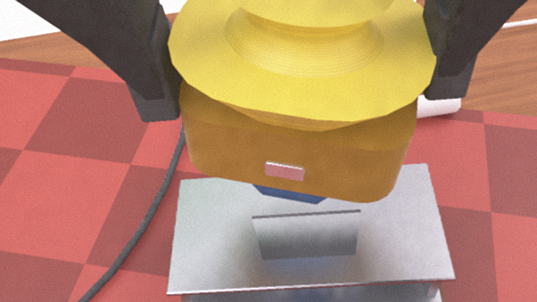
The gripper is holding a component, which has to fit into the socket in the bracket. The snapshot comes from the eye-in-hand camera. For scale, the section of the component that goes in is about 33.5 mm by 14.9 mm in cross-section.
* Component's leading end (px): (292, 188)
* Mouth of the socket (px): (307, 234)
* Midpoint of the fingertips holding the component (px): (299, 90)
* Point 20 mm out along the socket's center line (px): (304, 197)
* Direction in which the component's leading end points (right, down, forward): [-0.02, 0.54, 0.84]
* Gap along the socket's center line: 1.16 cm
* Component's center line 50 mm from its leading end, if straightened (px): (279, 55)
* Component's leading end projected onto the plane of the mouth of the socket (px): (294, 209)
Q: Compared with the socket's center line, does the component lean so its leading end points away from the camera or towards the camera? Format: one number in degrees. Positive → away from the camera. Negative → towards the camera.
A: 2
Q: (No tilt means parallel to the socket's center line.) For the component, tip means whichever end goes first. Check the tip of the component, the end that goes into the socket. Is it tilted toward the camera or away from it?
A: Away from it
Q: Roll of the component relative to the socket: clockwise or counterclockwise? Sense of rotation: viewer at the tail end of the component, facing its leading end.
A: Clockwise
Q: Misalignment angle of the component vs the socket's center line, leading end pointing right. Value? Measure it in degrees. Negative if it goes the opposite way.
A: -6
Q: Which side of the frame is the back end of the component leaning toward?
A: Right
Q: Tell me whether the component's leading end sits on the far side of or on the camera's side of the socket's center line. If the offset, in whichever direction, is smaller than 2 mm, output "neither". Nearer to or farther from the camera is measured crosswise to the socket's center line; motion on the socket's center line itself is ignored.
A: Far side
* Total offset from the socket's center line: 1.11 cm
